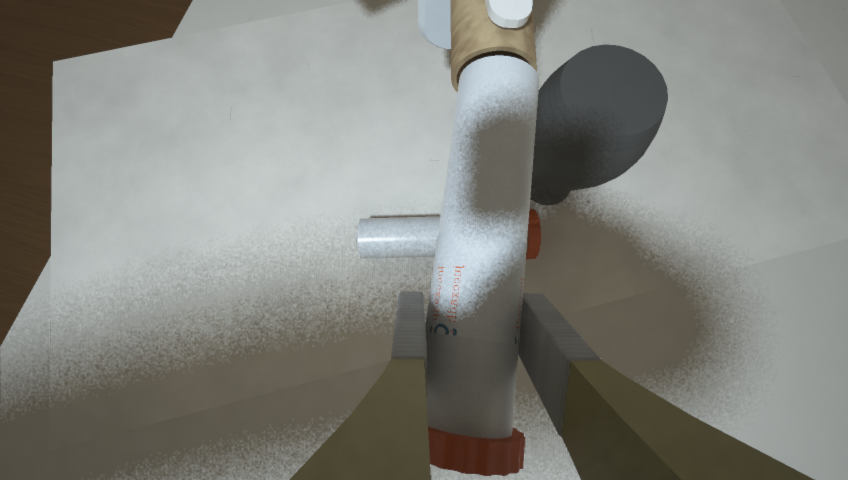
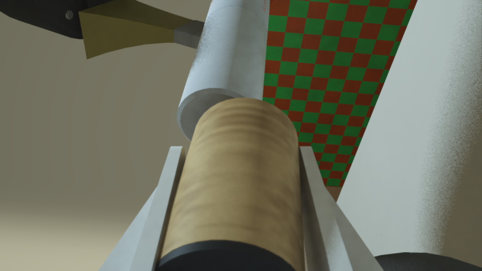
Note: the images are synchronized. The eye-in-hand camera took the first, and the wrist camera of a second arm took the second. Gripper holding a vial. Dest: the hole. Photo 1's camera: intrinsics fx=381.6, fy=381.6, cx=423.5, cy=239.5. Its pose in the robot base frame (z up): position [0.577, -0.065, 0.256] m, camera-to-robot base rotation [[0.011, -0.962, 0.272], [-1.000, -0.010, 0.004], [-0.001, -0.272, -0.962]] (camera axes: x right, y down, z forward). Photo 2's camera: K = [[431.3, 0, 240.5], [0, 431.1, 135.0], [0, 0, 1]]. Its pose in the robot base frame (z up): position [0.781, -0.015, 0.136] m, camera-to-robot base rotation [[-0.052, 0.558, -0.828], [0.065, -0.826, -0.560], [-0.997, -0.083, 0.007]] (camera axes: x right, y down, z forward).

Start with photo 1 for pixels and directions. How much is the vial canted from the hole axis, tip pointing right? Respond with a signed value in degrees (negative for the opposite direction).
7

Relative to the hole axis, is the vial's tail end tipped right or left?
left

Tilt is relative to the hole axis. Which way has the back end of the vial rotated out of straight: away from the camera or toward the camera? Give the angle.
Toward the camera, 2°

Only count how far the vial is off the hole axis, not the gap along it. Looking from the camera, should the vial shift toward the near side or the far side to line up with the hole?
Far side

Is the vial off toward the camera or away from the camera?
toward the camera

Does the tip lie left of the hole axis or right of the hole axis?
right
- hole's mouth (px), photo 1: (493, 77)
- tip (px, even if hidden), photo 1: (498, 81)
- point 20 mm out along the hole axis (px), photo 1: (495, 125)
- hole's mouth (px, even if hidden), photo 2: (245, 143)
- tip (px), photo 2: (218, 124)
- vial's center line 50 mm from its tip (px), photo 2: (233, 45)
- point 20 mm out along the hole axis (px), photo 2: (249, 109)
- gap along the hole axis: 9 mm
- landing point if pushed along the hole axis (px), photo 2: (214, 140)
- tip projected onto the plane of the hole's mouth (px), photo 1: (497, 59)

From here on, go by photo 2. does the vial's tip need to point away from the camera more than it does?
no

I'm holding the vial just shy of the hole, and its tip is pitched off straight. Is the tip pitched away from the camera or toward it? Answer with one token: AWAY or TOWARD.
AWAY
